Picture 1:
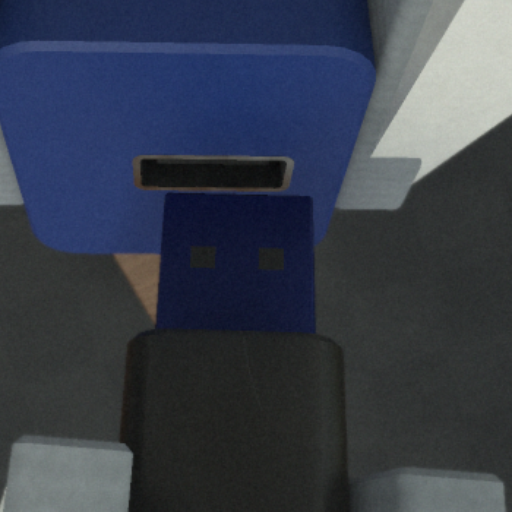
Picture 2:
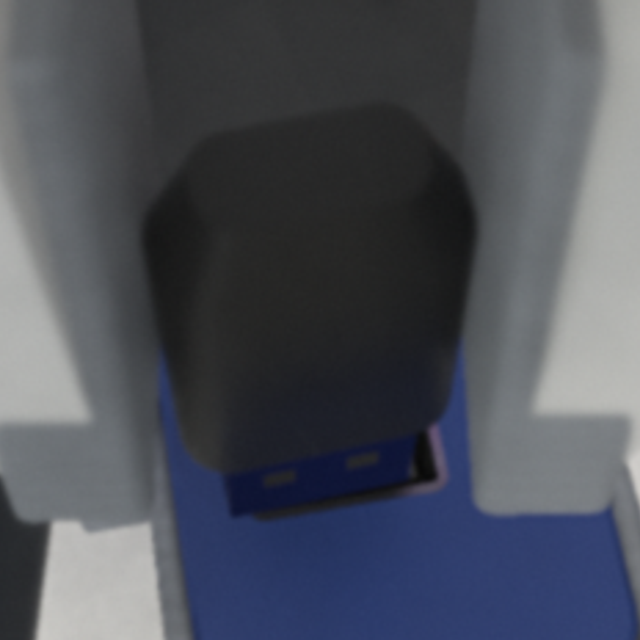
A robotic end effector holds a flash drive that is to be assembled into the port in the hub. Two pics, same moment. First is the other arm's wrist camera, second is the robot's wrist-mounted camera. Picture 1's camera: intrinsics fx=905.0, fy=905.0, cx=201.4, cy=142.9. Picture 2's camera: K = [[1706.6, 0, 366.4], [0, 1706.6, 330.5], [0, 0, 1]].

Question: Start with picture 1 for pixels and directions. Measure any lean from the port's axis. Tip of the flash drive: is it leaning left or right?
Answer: Right.

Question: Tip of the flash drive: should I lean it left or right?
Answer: Left.

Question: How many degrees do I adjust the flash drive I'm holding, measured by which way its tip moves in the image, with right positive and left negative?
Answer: -2°

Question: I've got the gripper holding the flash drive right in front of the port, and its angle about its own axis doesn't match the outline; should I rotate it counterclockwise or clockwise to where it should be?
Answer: Rotate it 3° clockwise.

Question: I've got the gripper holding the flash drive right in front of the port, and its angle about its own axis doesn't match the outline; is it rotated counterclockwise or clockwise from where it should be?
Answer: It's rotated 3° counterclockwise from where it should be.

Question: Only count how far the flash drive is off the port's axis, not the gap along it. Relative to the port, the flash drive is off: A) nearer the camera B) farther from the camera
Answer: A

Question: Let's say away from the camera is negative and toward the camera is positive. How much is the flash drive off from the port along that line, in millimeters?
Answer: +1.2 mm

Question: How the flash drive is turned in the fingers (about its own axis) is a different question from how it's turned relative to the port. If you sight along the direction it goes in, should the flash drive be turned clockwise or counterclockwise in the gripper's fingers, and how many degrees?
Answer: Clockwise, 12 degrees

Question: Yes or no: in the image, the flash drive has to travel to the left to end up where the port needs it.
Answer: Yes
